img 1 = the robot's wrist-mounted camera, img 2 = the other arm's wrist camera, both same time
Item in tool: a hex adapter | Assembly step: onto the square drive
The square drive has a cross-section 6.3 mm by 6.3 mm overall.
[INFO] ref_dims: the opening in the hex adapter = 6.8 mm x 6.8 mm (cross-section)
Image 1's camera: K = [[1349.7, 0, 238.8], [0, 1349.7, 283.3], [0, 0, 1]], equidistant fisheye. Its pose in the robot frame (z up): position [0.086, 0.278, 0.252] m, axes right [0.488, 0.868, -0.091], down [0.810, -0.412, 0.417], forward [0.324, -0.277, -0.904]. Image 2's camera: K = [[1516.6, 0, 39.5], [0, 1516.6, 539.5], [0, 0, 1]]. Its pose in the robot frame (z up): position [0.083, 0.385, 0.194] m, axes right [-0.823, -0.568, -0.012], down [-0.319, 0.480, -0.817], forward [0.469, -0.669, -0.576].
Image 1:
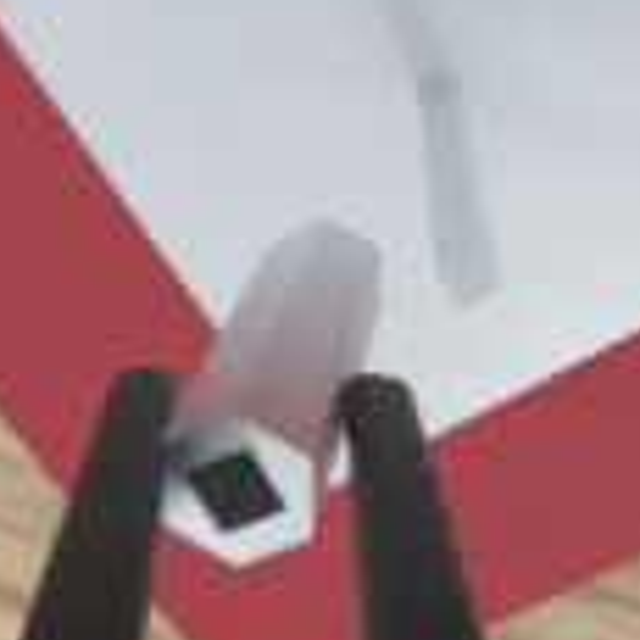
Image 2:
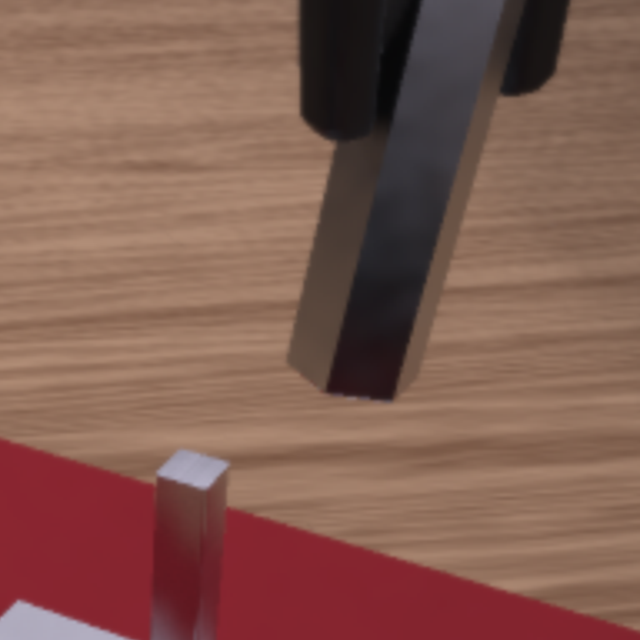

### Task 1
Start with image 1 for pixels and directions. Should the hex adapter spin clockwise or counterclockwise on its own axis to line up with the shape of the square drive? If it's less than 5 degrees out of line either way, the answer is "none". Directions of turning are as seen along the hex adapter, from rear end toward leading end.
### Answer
none

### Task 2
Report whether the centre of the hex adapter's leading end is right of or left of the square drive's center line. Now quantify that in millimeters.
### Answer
16.8 mm left

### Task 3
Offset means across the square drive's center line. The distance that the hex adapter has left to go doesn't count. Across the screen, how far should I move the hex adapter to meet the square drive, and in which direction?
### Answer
16.8 mm to the right

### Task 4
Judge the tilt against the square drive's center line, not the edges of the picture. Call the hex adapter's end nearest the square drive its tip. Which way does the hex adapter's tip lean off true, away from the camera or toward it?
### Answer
Away

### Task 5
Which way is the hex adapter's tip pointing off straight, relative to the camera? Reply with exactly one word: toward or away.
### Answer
away

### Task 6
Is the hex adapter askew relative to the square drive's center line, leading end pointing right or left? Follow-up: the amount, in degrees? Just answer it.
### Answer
7.0 degrees right

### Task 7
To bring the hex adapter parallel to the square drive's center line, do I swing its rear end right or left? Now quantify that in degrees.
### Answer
7.0 degrees right

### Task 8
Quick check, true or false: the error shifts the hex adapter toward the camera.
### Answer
True

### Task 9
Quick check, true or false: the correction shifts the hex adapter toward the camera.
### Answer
False
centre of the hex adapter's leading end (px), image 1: (326, 275)
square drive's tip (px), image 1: (469, 279)
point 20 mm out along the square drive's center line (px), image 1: (480, 355)
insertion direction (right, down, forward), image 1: [0.09, -0.42, 0.90]
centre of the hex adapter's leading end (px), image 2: (350, 372)
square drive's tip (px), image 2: (192, 468)
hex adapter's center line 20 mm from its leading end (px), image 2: (395, 201)
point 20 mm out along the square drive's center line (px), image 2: (201, 307)
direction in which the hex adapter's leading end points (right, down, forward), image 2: [-0.12, 0.83, 0.55]
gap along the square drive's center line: 9.9 mm
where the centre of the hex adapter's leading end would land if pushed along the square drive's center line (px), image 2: (341, 449)
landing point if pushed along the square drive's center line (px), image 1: (329, 241)

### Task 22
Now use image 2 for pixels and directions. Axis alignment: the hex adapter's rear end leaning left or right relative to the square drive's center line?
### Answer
right
